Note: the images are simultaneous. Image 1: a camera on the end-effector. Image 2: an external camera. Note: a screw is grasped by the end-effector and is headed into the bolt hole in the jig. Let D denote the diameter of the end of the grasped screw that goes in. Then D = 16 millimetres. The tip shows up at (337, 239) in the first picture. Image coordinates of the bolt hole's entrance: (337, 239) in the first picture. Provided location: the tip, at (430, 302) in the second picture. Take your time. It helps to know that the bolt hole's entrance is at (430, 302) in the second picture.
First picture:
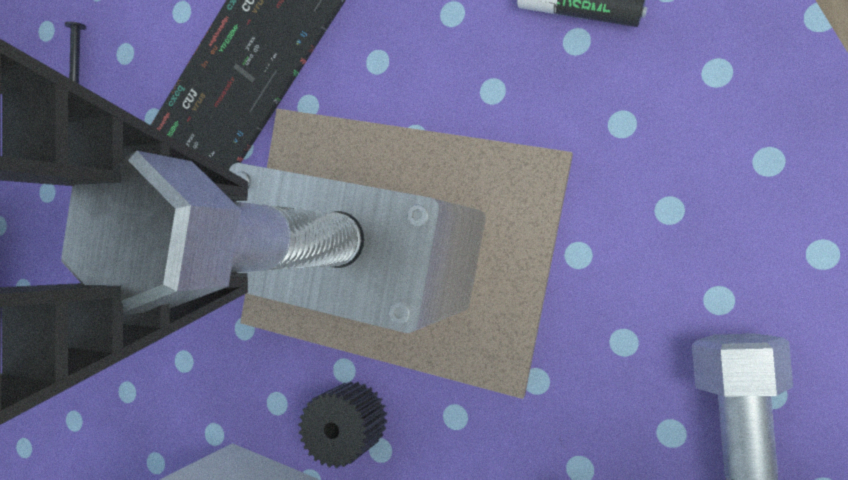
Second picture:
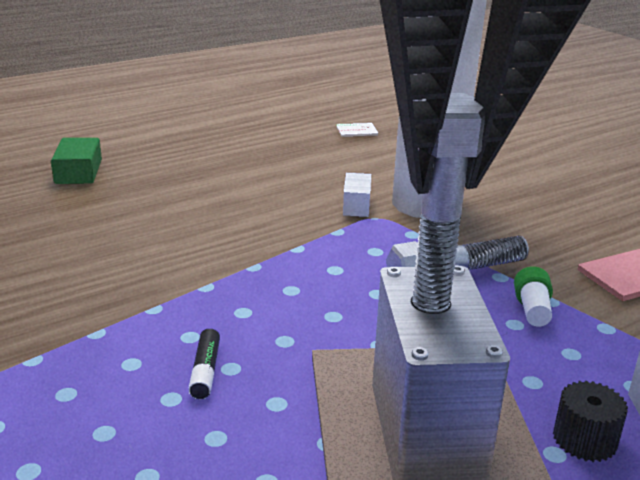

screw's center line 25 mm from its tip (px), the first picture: (295, 238)
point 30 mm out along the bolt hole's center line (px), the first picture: (286, 238)
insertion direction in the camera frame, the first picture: [0.30, 0.00, 0.95]
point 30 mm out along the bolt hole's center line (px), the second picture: (437, 238)
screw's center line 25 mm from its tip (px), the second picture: (436, 249)
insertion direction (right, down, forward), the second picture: [-0.03, 0.88, 0.48]
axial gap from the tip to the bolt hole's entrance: 0.2 mm
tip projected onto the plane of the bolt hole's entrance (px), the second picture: (430, 302)
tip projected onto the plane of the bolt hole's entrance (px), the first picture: (337, 239)

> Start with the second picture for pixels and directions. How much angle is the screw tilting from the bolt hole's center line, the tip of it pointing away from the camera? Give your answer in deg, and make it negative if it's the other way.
0

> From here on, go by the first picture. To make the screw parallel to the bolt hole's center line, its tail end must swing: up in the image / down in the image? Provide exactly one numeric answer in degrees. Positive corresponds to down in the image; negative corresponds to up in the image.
0
